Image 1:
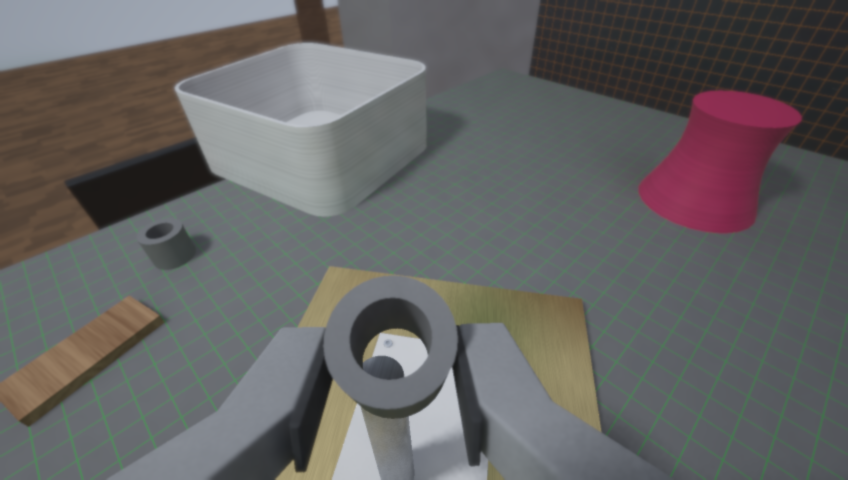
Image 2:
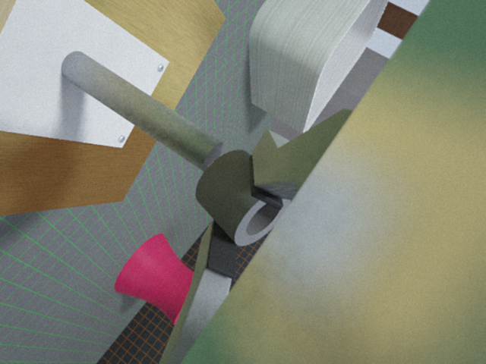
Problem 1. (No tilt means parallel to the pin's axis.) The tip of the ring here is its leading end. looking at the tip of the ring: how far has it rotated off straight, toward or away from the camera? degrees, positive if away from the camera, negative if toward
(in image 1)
+20°
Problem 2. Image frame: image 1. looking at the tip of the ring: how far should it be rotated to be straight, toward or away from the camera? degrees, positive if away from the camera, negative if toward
-20°
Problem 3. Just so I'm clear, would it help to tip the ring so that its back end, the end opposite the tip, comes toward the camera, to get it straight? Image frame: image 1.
No
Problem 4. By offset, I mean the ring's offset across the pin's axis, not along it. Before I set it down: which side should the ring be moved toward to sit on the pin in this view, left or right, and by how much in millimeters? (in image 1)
Left, 4 millimeters
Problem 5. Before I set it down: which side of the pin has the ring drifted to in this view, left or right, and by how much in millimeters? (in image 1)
Right, 4 millimeters
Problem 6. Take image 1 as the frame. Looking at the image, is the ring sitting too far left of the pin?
No
